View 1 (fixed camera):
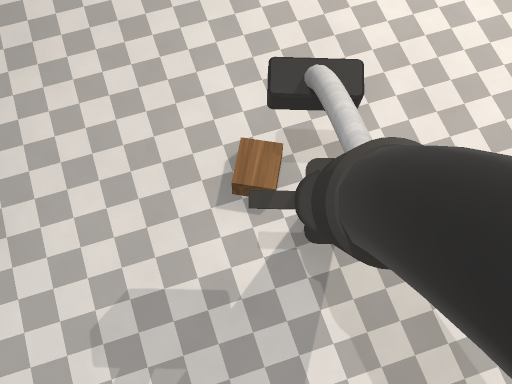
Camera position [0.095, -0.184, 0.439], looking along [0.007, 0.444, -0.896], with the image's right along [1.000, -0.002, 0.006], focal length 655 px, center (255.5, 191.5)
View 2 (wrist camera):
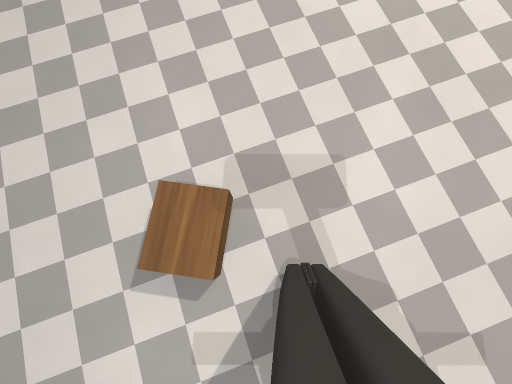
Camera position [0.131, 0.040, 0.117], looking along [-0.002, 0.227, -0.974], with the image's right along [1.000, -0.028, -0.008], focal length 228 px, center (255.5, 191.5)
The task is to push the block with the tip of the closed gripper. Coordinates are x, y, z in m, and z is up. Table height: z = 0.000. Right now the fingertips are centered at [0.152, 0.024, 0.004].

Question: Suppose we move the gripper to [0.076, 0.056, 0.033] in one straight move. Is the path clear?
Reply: No.
